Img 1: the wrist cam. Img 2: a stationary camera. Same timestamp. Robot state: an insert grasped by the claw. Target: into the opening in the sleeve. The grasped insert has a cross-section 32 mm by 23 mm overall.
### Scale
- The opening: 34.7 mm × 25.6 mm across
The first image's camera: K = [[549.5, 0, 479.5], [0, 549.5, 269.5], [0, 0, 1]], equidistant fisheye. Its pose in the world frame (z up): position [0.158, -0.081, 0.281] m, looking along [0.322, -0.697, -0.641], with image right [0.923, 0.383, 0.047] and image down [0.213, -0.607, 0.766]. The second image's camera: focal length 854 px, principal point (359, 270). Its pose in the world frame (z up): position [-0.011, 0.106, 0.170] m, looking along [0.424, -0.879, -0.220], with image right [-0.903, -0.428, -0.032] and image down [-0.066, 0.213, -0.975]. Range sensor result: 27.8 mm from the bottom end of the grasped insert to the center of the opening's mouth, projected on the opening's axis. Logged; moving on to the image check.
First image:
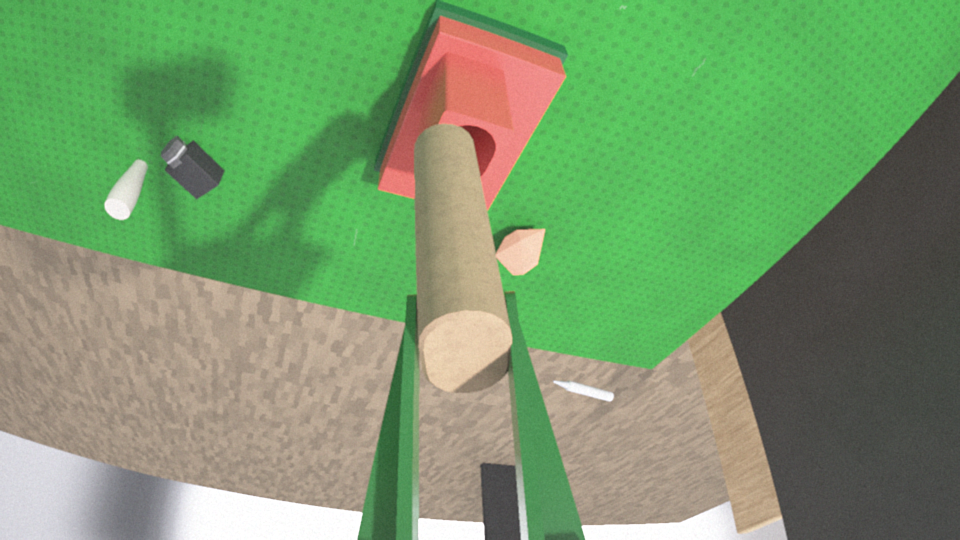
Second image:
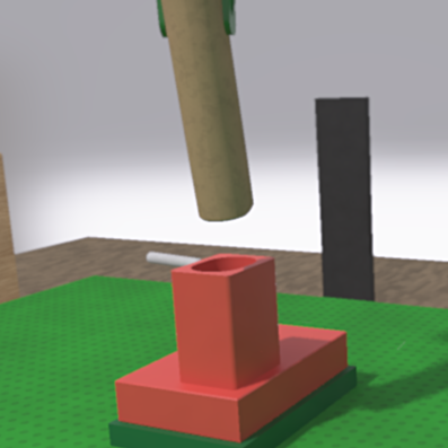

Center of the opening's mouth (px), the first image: (463, 156)
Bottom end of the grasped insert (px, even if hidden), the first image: (444, 159)
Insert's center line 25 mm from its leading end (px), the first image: (448, 195)
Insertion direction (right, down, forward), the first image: [-0.05, -0.77, 0.64]
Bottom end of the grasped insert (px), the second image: (227, 212)
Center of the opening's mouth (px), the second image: (224, 264)
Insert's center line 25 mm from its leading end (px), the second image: (218, 156)
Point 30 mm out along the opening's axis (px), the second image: (219, 200)
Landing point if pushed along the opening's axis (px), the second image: (231, 273)
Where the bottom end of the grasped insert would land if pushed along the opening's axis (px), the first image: (444, 118)

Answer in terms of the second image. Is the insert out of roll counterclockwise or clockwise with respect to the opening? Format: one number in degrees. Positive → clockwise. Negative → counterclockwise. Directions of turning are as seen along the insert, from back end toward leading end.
-23

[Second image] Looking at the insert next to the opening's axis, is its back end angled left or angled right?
Left

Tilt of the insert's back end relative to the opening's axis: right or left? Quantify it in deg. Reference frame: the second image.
5 degrees left

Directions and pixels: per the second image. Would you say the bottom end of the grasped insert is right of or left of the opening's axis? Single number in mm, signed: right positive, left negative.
2.9

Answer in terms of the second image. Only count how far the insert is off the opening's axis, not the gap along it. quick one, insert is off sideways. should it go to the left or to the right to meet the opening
to the left

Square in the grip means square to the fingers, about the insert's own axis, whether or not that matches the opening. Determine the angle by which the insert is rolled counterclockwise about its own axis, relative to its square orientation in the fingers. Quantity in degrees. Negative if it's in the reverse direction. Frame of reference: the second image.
1

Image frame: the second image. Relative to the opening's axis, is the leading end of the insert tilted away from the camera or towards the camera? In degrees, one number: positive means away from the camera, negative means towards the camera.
7

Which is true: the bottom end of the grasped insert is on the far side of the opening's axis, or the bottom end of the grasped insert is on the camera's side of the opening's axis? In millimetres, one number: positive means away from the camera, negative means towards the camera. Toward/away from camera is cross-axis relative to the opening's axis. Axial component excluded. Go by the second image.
-21.7

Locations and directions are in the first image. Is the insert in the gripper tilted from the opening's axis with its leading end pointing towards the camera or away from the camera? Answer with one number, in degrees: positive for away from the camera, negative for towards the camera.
8

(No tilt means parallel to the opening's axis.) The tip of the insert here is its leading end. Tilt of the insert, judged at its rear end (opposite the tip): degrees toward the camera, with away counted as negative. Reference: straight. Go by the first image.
8°
